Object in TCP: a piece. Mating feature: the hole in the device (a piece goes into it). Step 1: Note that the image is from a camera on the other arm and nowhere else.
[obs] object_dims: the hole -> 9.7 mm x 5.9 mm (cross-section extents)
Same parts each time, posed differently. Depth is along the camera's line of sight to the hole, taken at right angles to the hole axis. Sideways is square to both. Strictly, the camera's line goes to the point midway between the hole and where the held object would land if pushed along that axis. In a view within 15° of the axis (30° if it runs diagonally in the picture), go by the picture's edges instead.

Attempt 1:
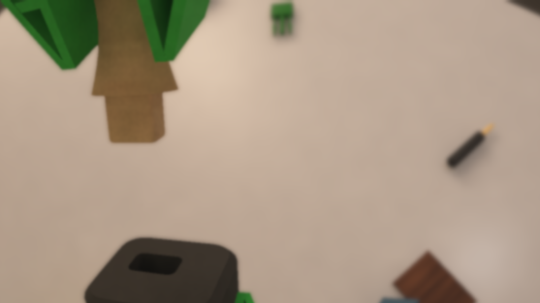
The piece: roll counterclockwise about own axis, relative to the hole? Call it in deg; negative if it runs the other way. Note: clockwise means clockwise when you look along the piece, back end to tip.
0

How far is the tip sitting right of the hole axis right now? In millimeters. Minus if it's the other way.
0.0

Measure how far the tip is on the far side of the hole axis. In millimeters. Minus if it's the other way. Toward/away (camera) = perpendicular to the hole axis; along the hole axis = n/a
0.0

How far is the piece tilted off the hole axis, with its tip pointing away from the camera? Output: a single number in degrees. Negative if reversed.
0
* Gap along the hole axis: 23.6 mm

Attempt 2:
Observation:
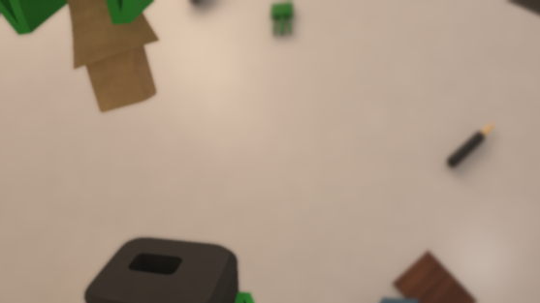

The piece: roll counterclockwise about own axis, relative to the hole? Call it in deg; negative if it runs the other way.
0

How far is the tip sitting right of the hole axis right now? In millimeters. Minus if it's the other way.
-0.8

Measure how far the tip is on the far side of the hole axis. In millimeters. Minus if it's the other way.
-1.8
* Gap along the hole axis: 29.8 mm

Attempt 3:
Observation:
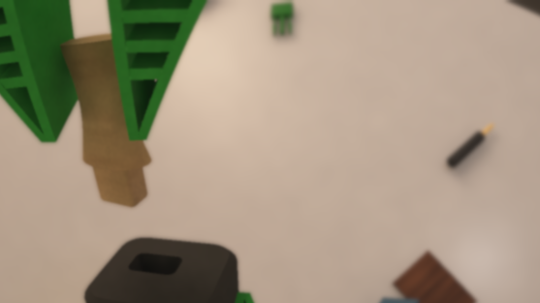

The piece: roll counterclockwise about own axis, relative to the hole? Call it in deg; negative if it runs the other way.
-12

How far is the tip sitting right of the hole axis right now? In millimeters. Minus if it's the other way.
-3.5

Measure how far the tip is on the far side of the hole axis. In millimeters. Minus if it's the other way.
4.0

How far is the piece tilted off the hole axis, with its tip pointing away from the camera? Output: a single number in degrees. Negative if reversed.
6
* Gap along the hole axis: 12.2 mm
